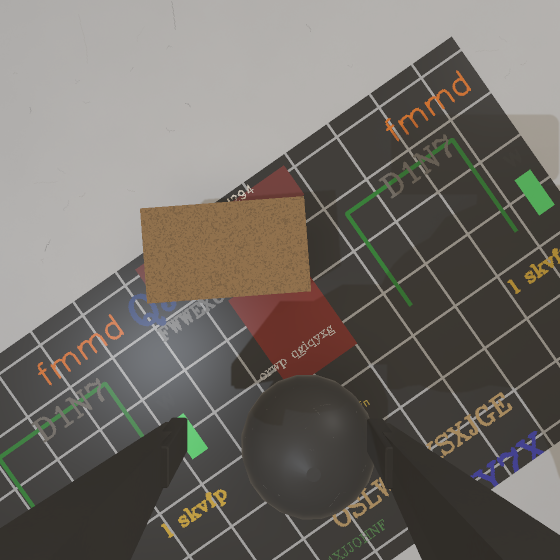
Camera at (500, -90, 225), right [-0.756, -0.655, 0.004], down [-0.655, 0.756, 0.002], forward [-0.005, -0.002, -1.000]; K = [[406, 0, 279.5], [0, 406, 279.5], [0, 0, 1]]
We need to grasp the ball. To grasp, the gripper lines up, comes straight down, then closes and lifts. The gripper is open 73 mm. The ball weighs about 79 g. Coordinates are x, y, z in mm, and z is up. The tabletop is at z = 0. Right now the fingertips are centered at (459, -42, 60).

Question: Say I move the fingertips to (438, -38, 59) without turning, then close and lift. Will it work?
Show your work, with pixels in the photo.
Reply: Open fingertips: (221, 473) and (399, 473)
Their height above the table: 59 mm
Way in: clear.
The fingers overlap it by 4 mm from their tips.
They meet a corner or a slope.
That's too steep for friction to hold.
Answer: No

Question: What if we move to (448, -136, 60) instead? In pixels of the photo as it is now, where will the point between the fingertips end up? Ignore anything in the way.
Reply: (448, 279)

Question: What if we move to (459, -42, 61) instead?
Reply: (277, 435)

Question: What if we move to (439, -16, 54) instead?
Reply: (273, 507)

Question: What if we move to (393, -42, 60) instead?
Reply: (398, 539)

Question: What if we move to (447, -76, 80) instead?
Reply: (363, 404)

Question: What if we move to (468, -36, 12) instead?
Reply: (258, 396)

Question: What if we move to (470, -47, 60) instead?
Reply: (265, 407)
